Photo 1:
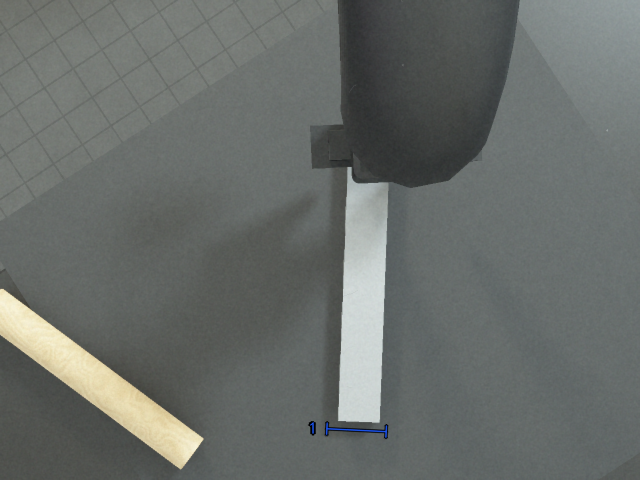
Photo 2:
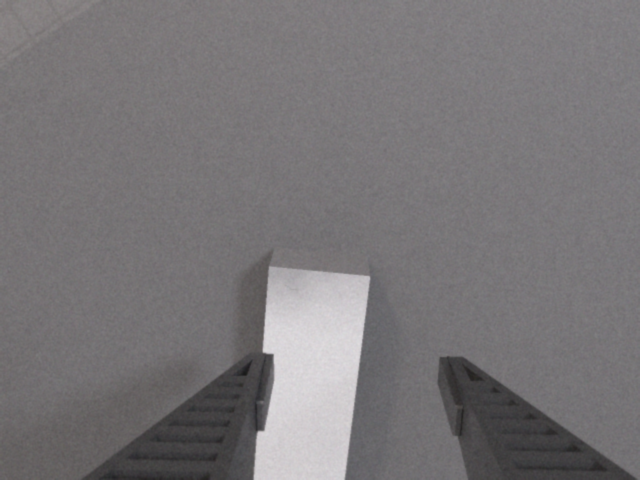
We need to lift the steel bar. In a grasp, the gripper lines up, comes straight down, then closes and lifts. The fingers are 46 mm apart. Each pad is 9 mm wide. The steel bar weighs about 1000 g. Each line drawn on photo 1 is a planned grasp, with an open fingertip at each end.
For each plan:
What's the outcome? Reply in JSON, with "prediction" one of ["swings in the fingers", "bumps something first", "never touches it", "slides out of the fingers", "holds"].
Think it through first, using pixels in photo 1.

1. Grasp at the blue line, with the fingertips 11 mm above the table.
Open fingertips: [326, 428] and [386, 431]
Way in: clear.
Between the pads: nothing. They close 3 mm to the side of it.
Answer: {"prediction": "never touches it"}
